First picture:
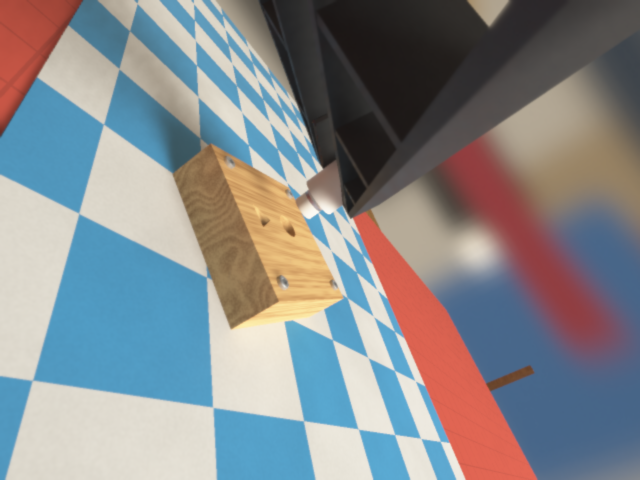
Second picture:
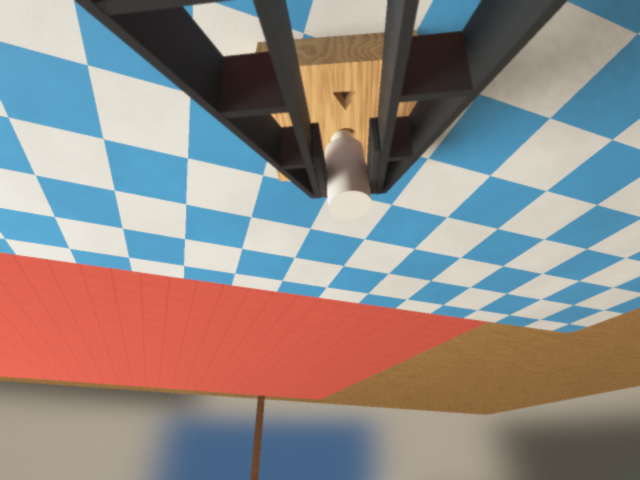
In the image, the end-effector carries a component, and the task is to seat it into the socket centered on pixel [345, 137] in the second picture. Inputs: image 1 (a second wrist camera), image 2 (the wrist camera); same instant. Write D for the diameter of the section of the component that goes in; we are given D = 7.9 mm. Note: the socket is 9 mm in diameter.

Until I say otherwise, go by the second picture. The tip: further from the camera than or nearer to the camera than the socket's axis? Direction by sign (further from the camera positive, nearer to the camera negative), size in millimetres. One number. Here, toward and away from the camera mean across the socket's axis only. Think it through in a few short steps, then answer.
The second picture: tip at (342, 138), socket at (345, 137)
The first picture: tip at (302, 209), socket at (287, 226)
Let g be the gap along the axis, d the offset away from the second picture's camera, and s the offset to the right in the second picture
s ≈ -1.1 mm
In the second picture it looks 0.3 mm out along the axis: 0.64 g + 0.76 d = 0.3
In the first picture it looks 7.2 mm out along the axis: 0.94 g + 0.31 d + 0.12 s = 7.2
Solving: g = 10.6 mm, d = -8.5 mm
Answer: -8.5
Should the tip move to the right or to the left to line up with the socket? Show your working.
Tip at (342, 138), socket at (345, 137)
Gap along the axis ≈ 10.5 mm
Pushed straight in, it lands at (341, 119)
Its miss has a component of 3.1 px to the left
Scale that way ≈ 2.7 px/mm
Offset = 3.1 / 2.7 = 1.1 mm
Answer: right
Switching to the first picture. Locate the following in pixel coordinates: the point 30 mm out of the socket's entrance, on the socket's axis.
(357, 180)
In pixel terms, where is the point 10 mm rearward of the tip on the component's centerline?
(326, 191)
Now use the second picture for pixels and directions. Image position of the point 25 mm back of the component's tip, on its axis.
(348, 193)
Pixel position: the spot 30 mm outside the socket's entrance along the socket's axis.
(349, 197)
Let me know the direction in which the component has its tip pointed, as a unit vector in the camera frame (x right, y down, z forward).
[-0.04, -0.83, 0.56]
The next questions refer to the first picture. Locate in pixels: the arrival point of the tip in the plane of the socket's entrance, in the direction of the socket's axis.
(277, 225)
